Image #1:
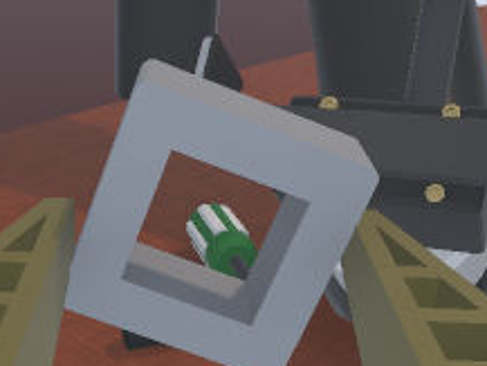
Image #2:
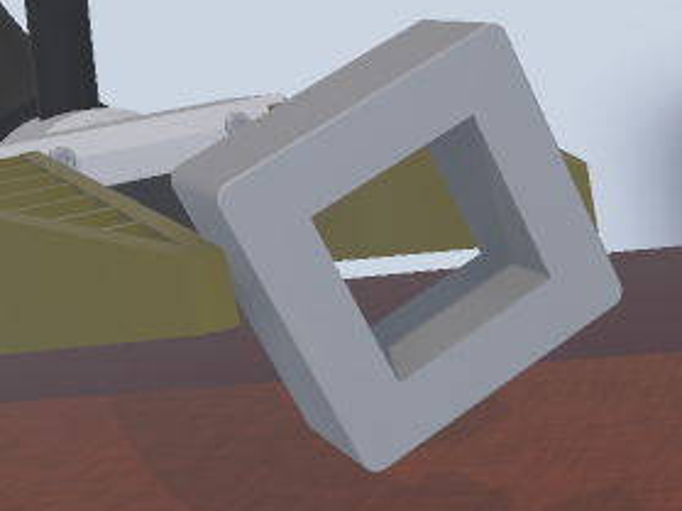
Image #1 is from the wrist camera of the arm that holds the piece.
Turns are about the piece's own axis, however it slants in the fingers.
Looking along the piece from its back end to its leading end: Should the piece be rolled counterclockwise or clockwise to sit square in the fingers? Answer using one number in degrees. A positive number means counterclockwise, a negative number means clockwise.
19

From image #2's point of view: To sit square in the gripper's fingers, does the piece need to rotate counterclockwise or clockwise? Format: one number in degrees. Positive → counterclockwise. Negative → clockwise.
-19

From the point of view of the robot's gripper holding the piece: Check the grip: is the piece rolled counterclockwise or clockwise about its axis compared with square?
Clockwise

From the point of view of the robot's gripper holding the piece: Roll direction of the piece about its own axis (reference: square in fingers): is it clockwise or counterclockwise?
Clockwise

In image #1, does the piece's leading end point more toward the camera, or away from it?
Away
